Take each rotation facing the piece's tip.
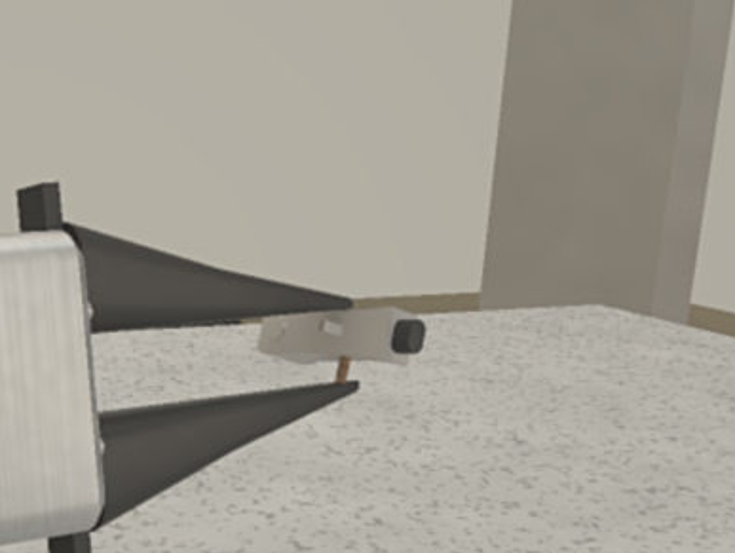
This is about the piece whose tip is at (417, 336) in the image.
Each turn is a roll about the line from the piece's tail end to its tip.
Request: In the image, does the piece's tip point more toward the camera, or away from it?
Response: Toward
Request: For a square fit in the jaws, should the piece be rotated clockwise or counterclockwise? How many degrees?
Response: 19 degrees counterclockwise
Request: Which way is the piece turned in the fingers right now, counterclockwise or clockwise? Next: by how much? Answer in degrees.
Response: 19 degrees clockwise
